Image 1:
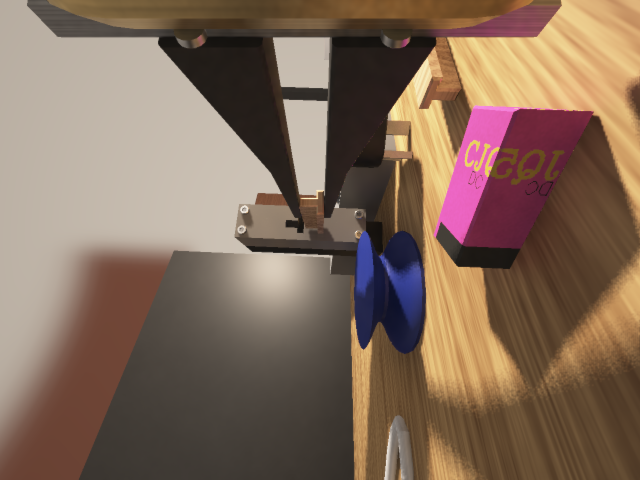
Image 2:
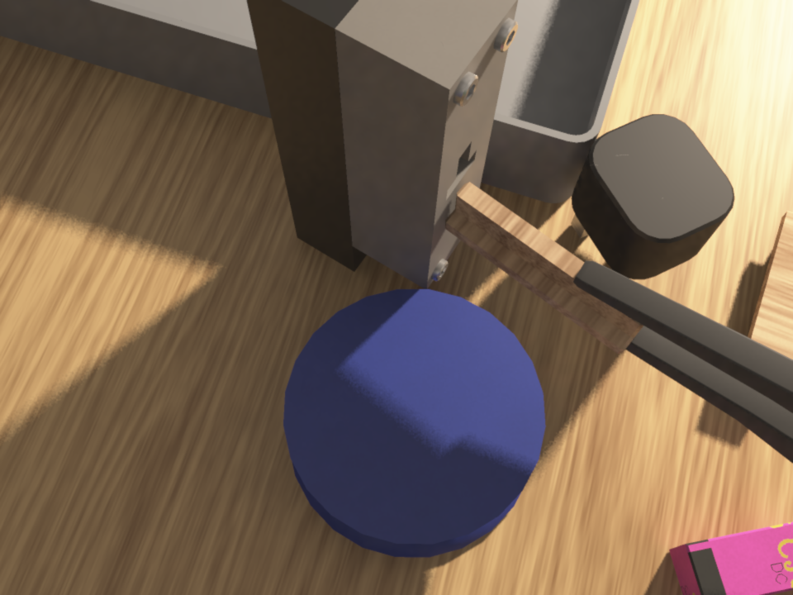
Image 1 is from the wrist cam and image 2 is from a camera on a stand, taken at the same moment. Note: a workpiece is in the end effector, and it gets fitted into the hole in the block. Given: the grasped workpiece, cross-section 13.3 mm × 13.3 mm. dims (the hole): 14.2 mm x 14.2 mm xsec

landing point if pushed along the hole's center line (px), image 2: (456, 197)
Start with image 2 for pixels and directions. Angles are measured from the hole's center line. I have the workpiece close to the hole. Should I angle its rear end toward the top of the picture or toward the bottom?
Top
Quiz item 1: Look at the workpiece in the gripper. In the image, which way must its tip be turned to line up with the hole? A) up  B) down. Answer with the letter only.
B
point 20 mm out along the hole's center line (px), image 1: (291, 214)
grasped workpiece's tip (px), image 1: (314, 225)
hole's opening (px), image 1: (294, 224)
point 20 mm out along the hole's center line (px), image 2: (533, 204)
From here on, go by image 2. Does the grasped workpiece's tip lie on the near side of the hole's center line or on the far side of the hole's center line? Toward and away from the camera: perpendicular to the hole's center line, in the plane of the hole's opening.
far side
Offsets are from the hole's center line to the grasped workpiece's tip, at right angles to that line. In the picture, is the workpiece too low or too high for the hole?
It's too low in the picture.
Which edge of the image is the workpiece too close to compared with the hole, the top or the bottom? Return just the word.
bottom
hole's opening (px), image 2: (462, 165)
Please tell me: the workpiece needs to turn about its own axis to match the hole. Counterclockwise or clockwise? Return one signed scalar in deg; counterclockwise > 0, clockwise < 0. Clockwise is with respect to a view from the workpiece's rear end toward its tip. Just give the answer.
-3
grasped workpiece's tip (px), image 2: (459, 198)
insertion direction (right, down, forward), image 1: [0.00, 0.27, 0.96]
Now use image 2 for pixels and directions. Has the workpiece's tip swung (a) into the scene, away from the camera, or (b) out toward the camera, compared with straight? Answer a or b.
a
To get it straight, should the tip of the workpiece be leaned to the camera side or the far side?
Lean it 3° to the camera side.
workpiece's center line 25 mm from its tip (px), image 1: (313, 217)
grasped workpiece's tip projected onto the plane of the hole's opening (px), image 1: (314, 225)
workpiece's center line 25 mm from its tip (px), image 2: (536, 253)
